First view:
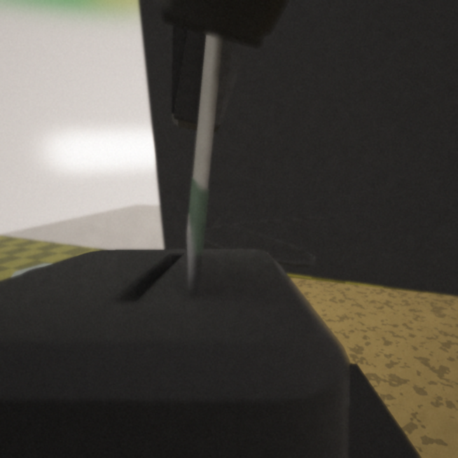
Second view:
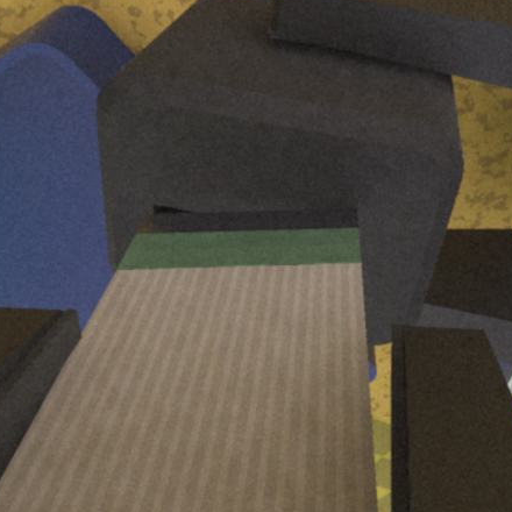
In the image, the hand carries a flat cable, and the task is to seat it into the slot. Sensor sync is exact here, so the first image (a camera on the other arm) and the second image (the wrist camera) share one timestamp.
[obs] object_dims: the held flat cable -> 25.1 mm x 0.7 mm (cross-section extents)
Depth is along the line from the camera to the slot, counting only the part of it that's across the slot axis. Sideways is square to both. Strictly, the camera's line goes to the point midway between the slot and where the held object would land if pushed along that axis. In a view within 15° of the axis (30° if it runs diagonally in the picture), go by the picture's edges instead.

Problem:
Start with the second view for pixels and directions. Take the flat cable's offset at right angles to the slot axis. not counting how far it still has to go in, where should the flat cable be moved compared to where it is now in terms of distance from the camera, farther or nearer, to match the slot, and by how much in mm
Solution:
farther, 4.2 mm
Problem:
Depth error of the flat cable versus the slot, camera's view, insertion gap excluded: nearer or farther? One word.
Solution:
nearer
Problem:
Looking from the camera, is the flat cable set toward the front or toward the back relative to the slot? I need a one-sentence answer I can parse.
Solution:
It is set toward the front.
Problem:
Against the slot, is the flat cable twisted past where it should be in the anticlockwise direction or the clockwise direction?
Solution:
anticlockwise
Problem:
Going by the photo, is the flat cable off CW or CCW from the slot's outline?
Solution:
It's off 10° CCW.
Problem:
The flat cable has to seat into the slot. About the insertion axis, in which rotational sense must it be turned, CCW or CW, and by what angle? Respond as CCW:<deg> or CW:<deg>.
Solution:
CW:10
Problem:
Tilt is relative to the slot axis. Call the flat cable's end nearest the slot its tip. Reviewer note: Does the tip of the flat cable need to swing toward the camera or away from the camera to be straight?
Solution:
The tip needs to swing 8° toward the camera.
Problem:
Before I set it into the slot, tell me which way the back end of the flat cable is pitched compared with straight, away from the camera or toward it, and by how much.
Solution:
Toward the camera by 8°
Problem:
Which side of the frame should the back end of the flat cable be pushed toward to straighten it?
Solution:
Left
